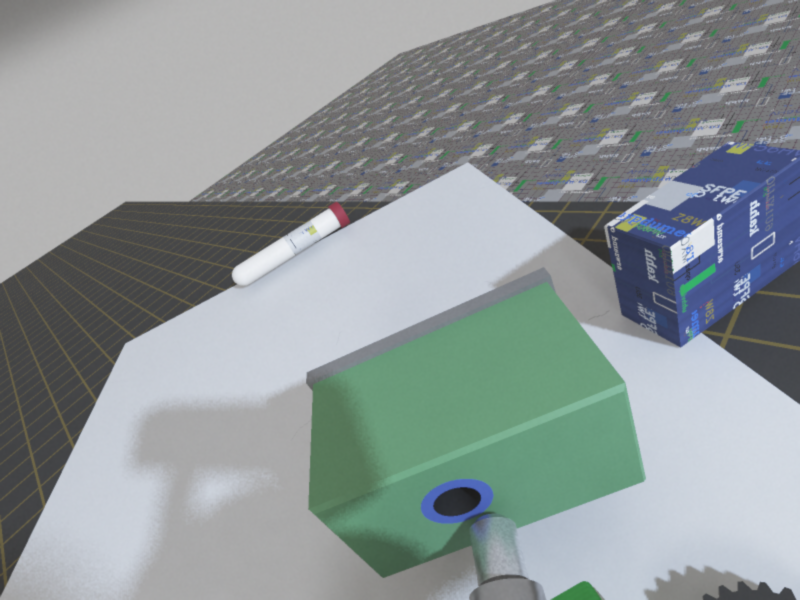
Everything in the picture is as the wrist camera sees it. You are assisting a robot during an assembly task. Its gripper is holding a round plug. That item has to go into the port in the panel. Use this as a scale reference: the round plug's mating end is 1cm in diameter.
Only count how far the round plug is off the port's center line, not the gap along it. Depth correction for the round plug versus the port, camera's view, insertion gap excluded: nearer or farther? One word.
nearer
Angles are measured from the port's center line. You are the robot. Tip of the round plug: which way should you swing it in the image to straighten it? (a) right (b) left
b
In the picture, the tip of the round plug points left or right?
right
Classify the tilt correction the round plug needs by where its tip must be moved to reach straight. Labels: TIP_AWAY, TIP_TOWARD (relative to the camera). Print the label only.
TIP_AWAY
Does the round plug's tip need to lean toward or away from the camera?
It needs to lean away from the camera.
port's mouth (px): [457, 502]
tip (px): [491, 521]
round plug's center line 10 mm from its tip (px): [501, 571]
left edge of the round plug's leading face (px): [475, 524]
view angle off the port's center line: 59°
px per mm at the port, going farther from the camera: 2.7
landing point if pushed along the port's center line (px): [489, 515]
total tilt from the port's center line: 6°
